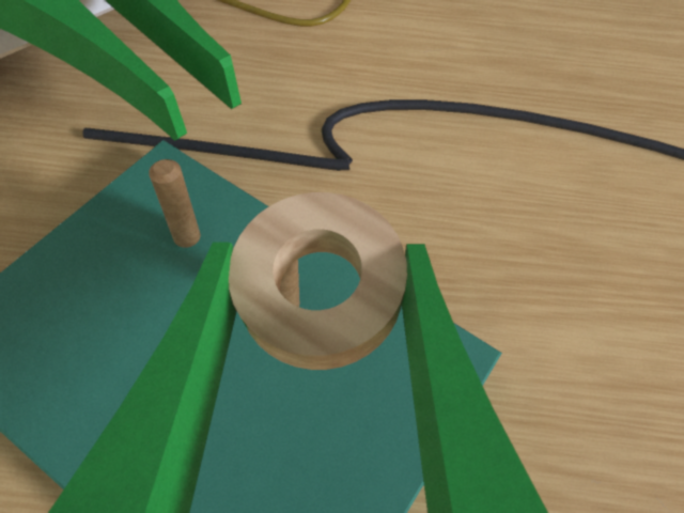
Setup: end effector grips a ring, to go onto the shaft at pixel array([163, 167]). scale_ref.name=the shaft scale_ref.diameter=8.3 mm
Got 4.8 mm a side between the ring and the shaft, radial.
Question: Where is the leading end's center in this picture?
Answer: [320, 288]
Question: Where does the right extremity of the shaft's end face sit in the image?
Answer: [173, 165]
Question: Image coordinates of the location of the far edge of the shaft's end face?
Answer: [162, 160]
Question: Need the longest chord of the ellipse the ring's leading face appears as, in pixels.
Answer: 164 px
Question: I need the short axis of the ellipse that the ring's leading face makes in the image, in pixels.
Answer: 151 px
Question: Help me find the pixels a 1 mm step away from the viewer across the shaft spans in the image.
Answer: 2.9
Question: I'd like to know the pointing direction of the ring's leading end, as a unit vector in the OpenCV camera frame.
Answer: [0.02, 0.43, 0.90]
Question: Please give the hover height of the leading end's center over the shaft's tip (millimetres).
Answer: 8 mm
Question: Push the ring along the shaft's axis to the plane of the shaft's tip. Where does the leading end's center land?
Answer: [320, 305]
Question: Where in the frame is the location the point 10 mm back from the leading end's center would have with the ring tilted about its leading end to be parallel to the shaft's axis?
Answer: [321, 265]
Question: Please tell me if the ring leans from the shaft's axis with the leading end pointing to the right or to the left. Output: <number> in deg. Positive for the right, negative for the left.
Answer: 5
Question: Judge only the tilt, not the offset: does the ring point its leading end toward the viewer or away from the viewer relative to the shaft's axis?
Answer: Away
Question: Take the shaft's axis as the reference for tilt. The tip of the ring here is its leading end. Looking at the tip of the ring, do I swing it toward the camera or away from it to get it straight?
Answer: Toward
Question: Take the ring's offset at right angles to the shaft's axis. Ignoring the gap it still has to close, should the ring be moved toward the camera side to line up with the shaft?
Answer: No
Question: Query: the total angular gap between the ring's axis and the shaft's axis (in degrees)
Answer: 7 degrees
